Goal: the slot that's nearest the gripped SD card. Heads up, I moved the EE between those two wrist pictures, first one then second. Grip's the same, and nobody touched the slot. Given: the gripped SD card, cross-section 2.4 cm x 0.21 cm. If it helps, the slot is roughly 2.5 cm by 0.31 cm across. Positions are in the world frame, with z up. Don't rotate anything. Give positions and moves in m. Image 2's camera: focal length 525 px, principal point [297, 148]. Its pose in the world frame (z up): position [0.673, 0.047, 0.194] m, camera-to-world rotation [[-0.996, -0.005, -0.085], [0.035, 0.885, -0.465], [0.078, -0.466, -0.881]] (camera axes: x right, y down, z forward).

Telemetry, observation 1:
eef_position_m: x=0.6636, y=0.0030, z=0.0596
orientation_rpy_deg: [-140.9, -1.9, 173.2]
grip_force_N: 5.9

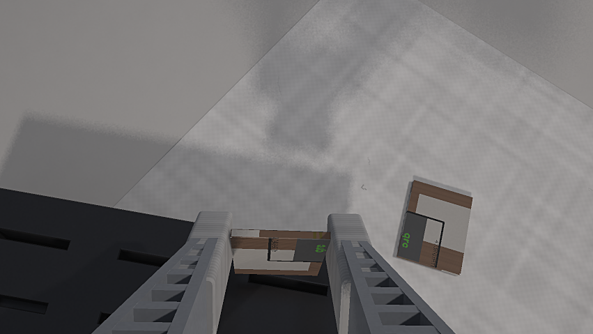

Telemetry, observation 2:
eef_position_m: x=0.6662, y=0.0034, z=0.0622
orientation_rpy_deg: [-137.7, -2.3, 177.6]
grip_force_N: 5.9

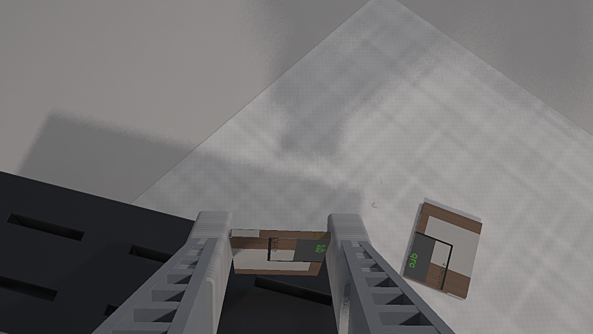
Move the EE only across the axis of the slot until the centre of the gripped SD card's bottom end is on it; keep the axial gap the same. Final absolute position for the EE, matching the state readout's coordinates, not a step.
x=0.6601, y=0.0058, z=0.0622
